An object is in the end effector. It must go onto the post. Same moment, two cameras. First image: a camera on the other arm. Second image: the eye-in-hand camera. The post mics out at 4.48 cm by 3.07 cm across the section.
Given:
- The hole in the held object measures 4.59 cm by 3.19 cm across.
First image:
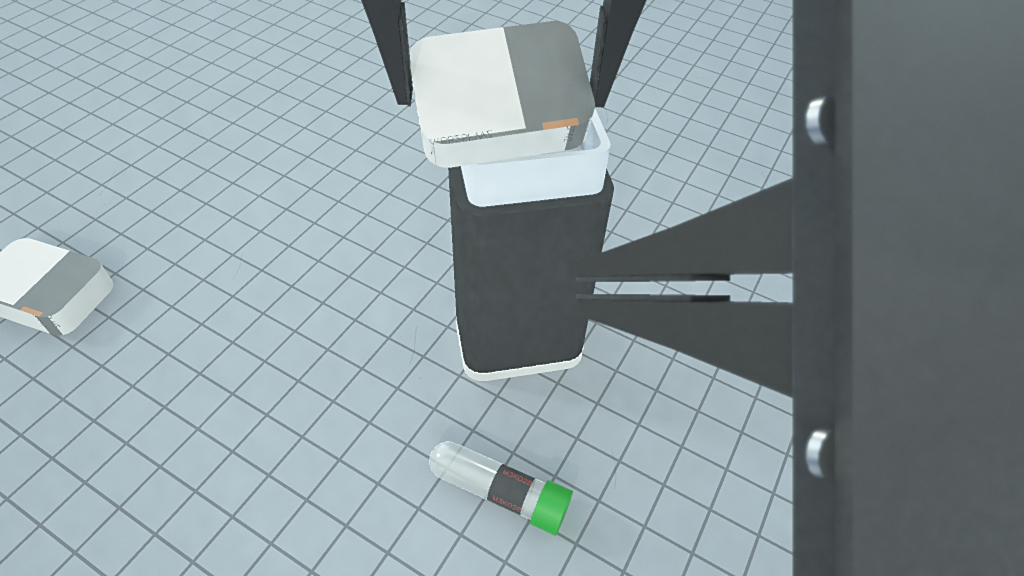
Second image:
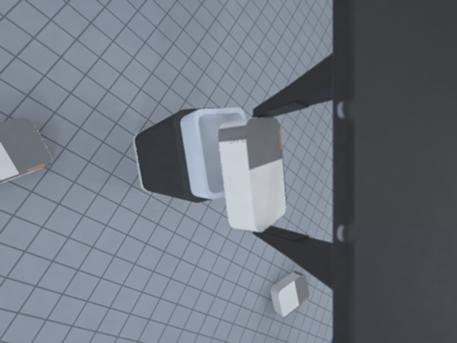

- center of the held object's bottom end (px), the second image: (243,172)
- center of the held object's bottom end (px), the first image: (499,107)
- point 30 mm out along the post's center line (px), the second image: (264,147)
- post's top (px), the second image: (226,151)
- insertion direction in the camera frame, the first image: [-0.03, 0.64, 0.77]
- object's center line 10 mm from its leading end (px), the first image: (501,88)
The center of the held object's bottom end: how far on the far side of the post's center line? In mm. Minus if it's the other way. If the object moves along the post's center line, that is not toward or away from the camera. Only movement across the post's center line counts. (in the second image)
3
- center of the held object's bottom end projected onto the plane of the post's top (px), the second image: (232,171)
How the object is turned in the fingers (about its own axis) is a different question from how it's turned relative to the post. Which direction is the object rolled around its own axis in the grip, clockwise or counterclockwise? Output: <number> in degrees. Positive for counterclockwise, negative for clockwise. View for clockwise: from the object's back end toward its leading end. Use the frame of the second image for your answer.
10
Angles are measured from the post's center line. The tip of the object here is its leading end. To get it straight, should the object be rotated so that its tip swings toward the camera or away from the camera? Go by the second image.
Away from the camera
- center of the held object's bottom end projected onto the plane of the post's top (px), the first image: (499,134)
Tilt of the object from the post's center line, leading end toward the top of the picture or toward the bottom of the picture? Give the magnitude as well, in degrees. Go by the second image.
up, 1°
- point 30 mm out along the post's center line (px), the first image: (537,39)
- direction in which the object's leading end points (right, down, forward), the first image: [-0.05, 0.30, 0.95]
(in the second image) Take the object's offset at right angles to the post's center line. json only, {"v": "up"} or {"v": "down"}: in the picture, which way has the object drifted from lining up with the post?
{"v": "down"}
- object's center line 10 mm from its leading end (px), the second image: (261,171)
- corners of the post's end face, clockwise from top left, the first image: (454,104), (588,92), (614,151), (469,166)
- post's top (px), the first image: (532,127)
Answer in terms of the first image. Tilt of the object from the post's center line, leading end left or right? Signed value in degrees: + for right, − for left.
-2
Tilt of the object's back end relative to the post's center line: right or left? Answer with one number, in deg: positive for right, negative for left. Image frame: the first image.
2
